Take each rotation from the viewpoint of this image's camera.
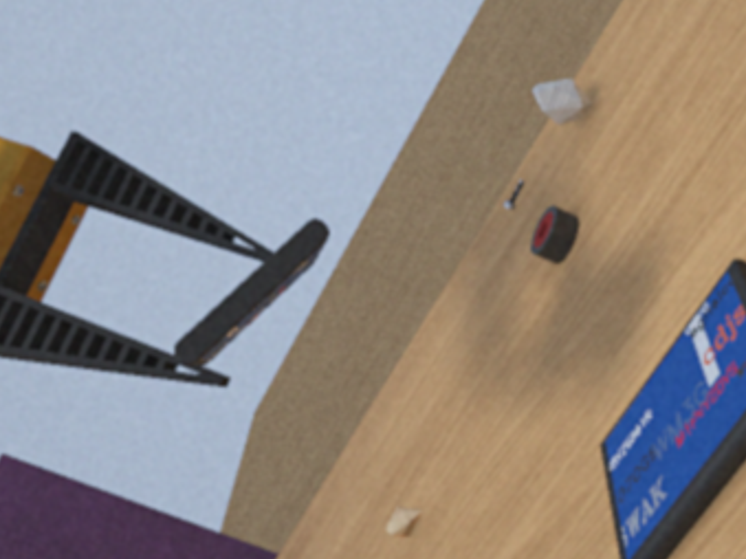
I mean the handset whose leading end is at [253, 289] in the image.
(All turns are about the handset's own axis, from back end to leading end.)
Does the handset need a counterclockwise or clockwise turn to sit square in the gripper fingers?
Counterclockwise
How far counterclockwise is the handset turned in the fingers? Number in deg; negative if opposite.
-25
